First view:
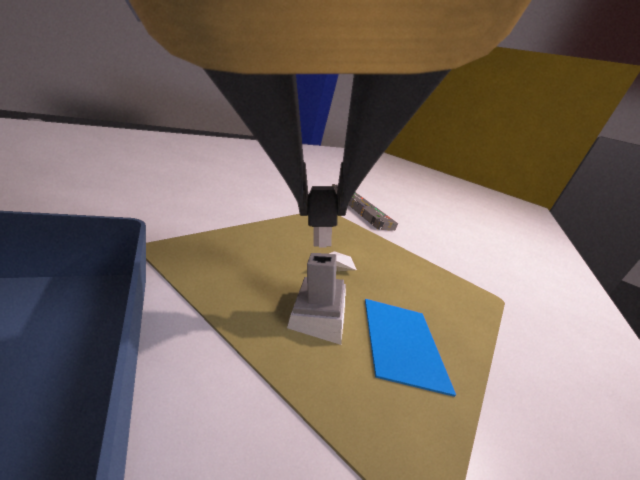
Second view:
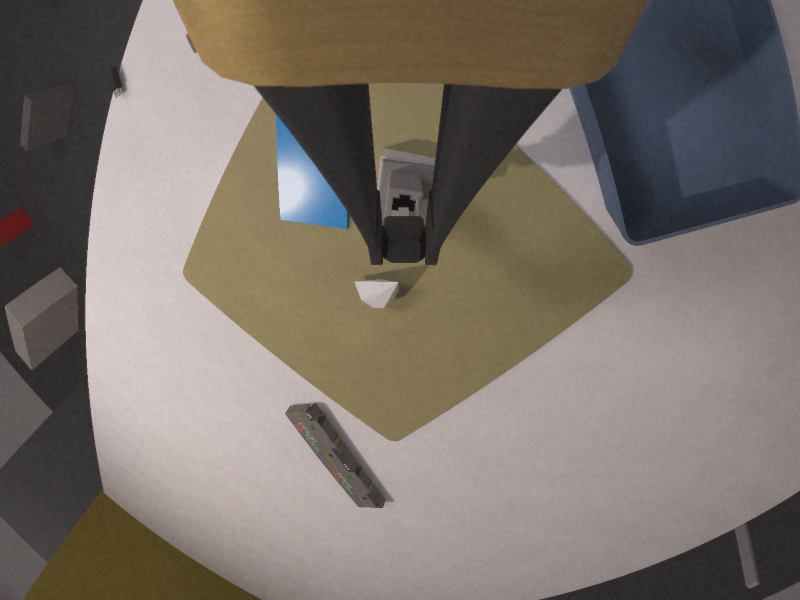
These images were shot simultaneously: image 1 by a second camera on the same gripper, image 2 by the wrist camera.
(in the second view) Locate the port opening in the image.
[403, 205]
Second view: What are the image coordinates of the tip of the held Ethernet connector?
[403, 217]
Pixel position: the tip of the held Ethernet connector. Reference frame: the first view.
[322, 244]
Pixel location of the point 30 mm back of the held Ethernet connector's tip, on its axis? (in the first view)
[322, 200]
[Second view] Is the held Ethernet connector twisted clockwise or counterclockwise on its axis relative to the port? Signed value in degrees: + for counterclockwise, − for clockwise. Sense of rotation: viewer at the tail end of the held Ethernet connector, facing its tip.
8
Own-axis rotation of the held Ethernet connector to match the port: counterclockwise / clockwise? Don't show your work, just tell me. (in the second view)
clockwise
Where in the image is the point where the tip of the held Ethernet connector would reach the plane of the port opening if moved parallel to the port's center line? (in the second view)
[403, 210]
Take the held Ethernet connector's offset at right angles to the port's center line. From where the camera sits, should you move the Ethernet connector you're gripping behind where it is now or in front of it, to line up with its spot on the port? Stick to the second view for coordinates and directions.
In front
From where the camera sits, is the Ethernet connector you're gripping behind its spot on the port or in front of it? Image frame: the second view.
Behind
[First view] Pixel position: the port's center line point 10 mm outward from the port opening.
[322, 245]
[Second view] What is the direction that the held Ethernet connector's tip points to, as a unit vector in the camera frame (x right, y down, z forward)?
[0.00, -0.55, 0.83]
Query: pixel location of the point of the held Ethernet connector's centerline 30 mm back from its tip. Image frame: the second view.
[403, 243]
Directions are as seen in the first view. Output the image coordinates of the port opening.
[322, 258]
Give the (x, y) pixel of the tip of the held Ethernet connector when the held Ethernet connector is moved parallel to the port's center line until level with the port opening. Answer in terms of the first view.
[322, 256]
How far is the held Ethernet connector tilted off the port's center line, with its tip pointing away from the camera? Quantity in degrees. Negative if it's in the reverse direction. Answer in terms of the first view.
0
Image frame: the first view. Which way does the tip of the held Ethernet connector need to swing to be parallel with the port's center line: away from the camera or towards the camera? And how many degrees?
0°
